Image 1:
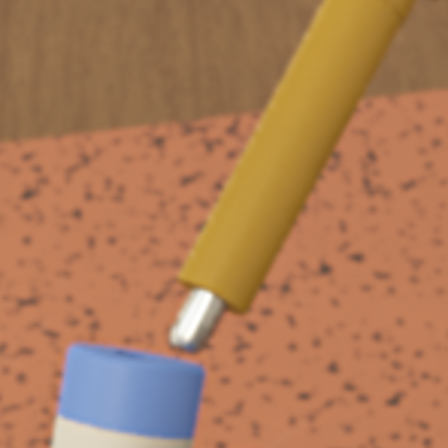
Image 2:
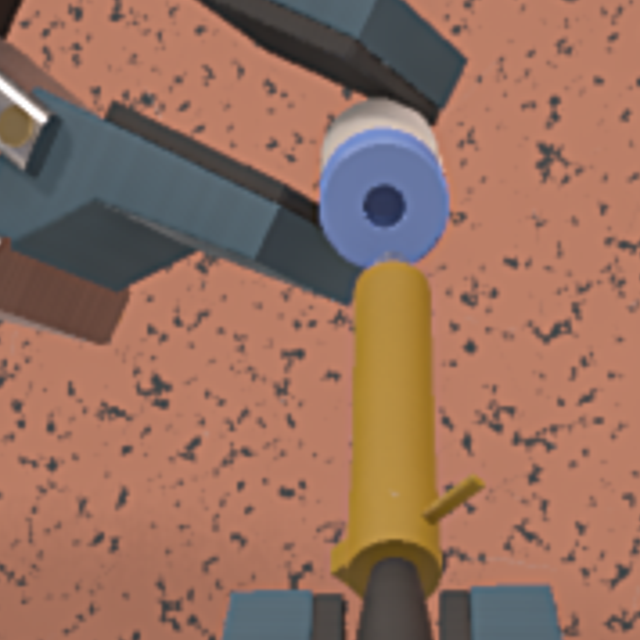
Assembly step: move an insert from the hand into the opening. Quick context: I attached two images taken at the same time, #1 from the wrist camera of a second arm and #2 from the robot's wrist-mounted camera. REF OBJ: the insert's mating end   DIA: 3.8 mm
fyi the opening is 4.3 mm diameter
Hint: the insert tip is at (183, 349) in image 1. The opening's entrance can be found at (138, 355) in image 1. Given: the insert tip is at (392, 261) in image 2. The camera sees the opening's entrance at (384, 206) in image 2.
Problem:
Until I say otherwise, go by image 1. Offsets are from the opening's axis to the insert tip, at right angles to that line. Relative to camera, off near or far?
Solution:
Far

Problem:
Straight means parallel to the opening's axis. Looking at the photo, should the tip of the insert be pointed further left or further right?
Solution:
It should be pointed further right.

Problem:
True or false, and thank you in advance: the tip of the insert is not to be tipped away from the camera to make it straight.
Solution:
False

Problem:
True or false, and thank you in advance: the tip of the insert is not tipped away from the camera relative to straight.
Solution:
True
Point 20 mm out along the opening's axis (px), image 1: (176, 137)
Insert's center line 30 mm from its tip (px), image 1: (333, 67)
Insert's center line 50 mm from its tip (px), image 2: (394, 609)
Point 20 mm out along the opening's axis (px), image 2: (389, 253)
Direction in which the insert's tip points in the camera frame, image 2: [-0.01, -0.73, 0.68]
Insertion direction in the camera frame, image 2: [-0.04, -0.45, 0.89]
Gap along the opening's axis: 1 mm
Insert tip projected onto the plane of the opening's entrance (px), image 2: (392, 259)
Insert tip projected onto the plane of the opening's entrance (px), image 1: (181, 360)
